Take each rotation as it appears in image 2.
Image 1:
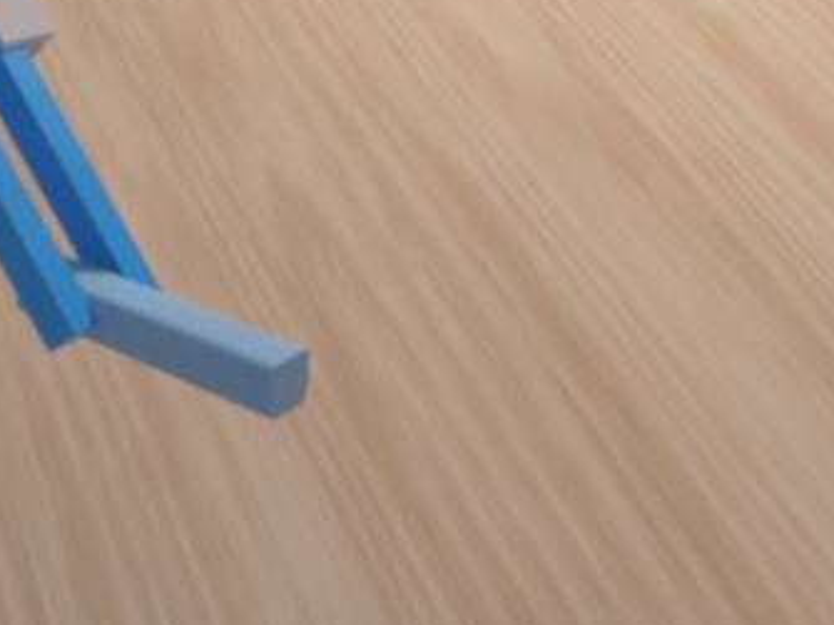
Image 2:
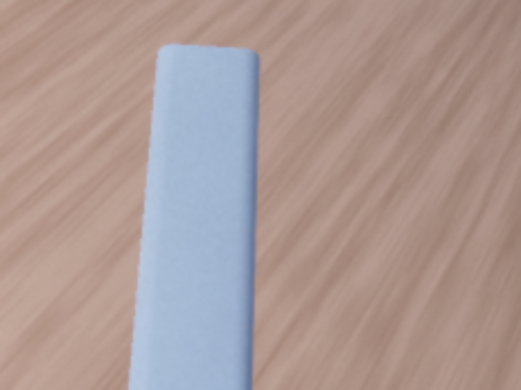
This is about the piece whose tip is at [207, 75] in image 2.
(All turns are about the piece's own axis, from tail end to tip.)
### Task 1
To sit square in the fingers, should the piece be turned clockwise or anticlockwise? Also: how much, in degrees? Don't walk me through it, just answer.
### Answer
0 degrees
